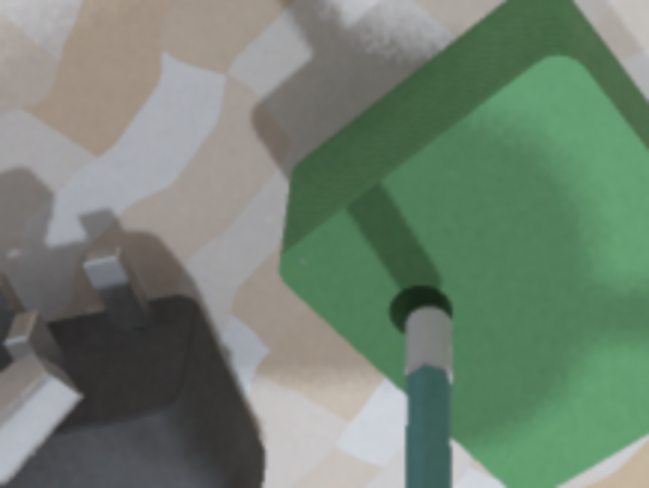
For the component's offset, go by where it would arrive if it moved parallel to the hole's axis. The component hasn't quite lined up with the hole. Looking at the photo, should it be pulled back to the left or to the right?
It should be pulled back to the left.
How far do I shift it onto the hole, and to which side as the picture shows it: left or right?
1.3 mm to the left
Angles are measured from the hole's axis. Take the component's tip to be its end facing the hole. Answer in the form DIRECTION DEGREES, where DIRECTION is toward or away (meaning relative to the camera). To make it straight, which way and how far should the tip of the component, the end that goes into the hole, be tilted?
away 2
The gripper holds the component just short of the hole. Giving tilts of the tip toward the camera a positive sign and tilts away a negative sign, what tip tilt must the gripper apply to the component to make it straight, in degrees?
-2°
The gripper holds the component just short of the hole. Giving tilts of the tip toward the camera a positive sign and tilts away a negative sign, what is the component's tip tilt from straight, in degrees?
+2°
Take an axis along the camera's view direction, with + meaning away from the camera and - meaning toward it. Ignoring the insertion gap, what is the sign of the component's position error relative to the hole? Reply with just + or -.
-
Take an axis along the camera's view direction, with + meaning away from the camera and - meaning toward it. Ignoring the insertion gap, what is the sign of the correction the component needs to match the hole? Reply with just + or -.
+
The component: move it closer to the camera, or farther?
Farther
